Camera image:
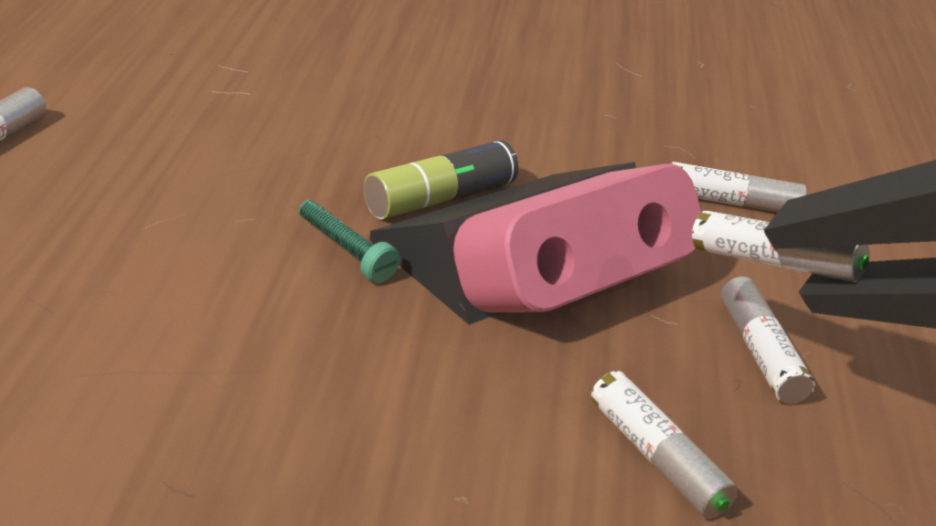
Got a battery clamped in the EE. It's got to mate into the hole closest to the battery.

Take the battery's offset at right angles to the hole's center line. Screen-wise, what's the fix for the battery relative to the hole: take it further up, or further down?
Take it further up on the screen.
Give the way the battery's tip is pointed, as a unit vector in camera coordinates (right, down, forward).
[-0.76, -0.19, 0.62]
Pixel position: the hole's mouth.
[654, 225]
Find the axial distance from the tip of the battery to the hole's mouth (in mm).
20.6
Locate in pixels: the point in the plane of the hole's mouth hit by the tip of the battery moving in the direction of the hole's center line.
[646, 234]
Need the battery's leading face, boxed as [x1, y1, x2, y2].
[691, 211, 711, 248]
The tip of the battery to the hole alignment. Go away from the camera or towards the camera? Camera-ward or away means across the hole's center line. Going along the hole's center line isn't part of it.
away
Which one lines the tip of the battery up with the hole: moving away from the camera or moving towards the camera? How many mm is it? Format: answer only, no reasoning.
3.3 mm away
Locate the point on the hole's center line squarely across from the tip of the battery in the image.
[709, 220]
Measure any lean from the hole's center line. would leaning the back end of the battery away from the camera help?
no
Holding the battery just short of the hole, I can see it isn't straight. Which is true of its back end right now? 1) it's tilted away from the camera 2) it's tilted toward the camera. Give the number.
1
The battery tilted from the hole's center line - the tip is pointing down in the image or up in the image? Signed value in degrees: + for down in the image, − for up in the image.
-14
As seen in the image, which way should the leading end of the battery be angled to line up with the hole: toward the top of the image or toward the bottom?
bottom
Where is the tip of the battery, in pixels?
[701, 230]
